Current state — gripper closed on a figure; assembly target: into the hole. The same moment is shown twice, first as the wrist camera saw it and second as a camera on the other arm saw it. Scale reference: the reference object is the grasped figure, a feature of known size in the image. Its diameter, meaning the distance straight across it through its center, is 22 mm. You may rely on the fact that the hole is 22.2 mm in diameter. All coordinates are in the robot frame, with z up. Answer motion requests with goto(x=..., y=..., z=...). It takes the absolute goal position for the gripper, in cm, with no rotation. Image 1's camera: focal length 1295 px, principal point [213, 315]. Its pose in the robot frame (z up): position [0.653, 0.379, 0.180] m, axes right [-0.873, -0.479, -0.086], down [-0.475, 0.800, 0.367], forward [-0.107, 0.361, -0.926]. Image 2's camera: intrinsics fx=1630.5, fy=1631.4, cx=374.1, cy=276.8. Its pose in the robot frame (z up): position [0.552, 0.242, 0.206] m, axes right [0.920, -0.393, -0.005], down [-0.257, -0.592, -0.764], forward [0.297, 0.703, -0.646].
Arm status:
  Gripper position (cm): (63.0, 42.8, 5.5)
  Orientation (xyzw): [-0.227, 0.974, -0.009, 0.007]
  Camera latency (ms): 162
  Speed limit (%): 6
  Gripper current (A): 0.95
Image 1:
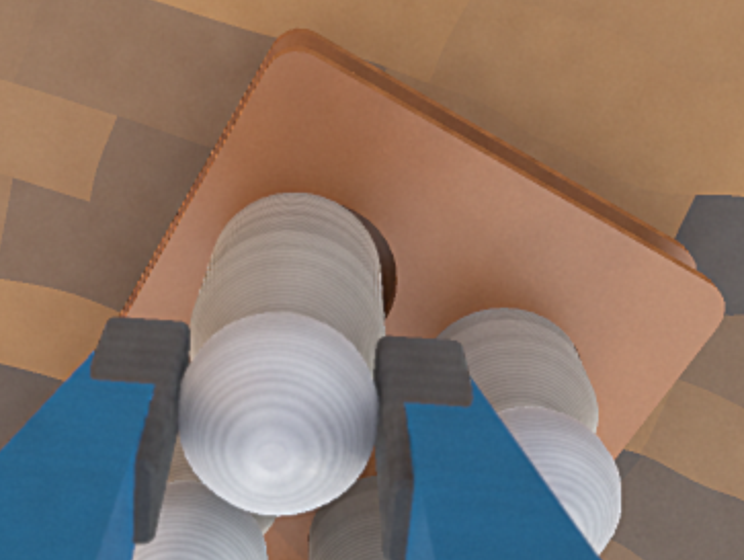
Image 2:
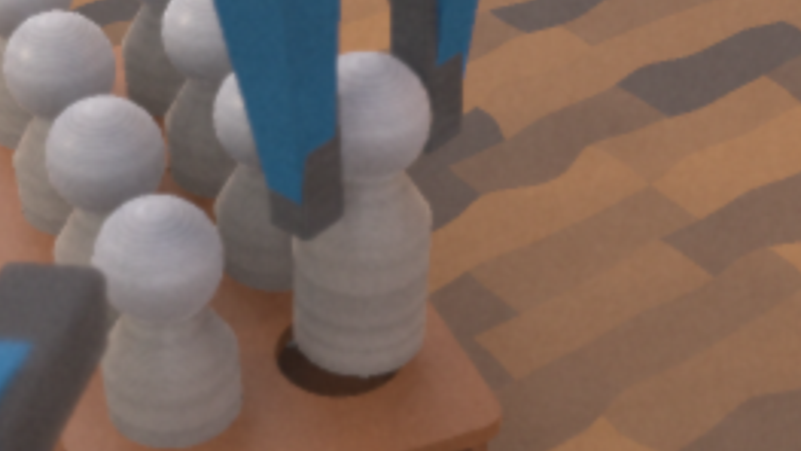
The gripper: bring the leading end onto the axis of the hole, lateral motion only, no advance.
goto(x=62.7, y=42.9, z=5.5)
